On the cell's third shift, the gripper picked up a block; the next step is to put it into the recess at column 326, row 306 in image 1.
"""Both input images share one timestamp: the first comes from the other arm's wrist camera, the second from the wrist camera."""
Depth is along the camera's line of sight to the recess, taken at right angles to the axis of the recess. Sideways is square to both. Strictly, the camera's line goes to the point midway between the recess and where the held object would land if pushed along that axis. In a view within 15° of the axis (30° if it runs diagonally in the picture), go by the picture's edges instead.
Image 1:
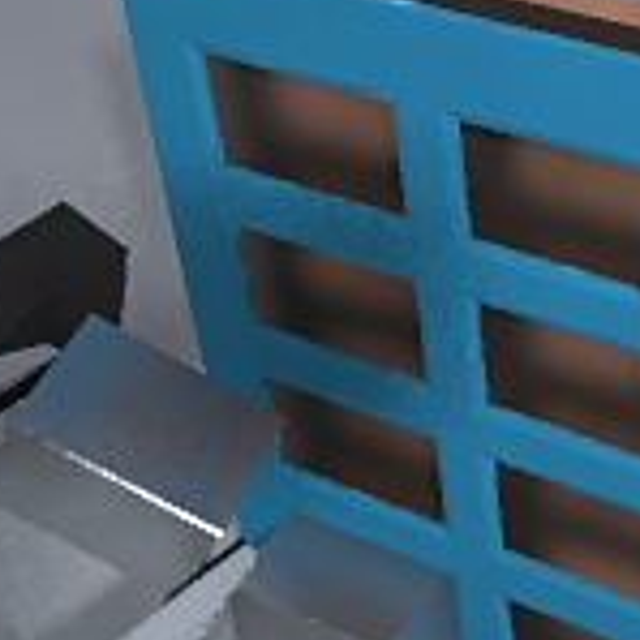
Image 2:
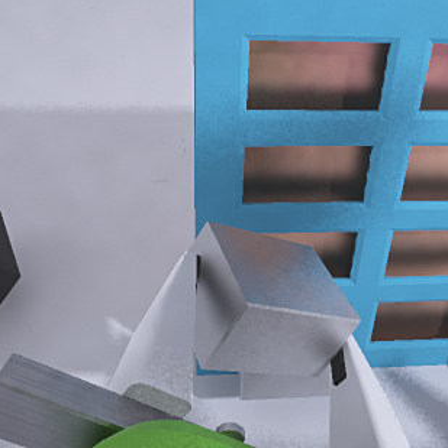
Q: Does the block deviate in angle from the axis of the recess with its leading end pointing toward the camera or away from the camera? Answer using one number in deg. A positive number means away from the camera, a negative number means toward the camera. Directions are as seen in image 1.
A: 12

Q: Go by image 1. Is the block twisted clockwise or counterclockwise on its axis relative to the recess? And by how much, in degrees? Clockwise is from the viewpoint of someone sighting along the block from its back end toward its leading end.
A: Clockwise, 31°

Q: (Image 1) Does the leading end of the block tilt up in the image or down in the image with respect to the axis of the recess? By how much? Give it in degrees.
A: Up, 13°

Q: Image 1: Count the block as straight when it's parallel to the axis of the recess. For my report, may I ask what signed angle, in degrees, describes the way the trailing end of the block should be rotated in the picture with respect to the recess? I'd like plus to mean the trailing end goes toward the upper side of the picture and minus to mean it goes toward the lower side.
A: +13°

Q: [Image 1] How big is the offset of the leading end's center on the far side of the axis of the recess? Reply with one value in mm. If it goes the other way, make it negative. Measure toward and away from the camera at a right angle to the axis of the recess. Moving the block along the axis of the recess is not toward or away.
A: 23.3

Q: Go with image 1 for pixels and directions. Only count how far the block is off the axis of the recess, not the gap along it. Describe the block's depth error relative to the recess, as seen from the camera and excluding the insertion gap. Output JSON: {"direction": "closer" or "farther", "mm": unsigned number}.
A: {"direction": "farther", "mm": 23.3}
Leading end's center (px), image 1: (172, 401)
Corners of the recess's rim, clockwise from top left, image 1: (229, 226), (411, 284), (424, 388), (249, 327)
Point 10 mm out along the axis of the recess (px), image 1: (289, 338)
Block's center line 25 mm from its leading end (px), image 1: (108, 500)
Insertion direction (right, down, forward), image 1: [0.50, -0.52, 0.69]
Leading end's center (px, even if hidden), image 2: (243, 261)
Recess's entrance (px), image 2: (306, 177)
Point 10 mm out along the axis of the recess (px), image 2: (312, 199)
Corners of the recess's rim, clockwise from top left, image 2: (244, 148), (374, 147), (364, 205), (242, 206)
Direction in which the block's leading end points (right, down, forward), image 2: [-0.39, -0.47, 0.79]
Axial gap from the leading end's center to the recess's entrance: 20.1 mm
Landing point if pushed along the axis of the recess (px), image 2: (239, 213)
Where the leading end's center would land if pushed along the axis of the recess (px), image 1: (249, 337)

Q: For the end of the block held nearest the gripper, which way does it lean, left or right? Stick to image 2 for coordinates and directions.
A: right

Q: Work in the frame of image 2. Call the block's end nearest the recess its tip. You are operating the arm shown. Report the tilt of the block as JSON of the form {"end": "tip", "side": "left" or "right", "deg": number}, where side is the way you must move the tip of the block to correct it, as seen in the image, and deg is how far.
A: {"end": "tip", "side": "right", "deg": 17}
